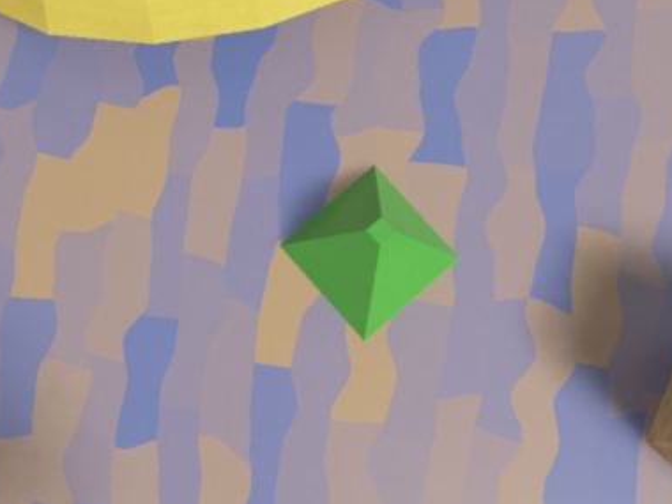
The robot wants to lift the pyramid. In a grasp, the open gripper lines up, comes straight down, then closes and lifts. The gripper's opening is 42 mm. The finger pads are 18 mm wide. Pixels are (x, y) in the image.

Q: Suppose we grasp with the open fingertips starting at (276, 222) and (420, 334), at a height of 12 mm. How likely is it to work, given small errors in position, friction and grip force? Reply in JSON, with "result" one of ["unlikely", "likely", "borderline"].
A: {"result": "borderline"}
